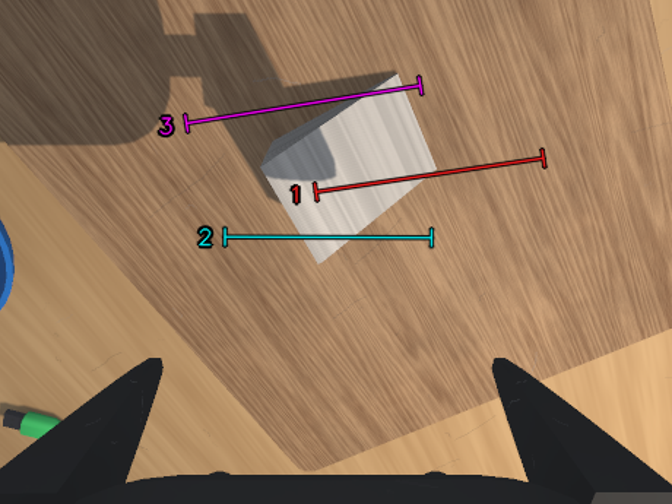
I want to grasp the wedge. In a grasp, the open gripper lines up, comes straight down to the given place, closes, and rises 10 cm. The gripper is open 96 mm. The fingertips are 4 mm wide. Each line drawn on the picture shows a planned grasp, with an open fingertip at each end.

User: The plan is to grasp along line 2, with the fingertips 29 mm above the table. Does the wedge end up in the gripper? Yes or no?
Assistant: No
